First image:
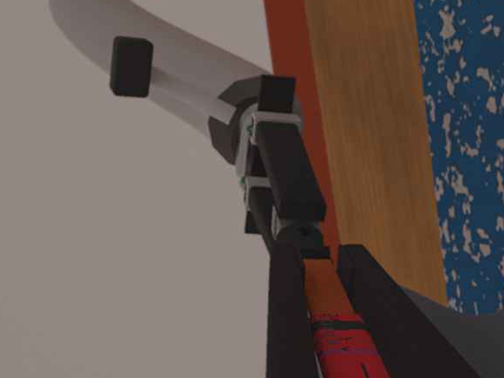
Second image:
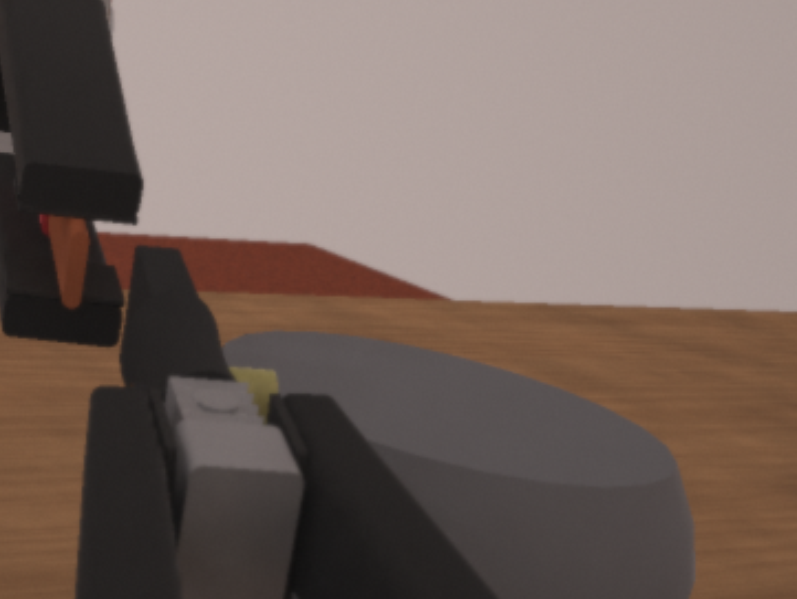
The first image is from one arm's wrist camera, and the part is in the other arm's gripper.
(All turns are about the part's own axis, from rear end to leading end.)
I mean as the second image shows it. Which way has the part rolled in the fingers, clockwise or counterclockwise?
clockwise

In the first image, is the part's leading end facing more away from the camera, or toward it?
toward

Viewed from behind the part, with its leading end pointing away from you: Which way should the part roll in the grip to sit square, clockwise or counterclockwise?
counterclockwise
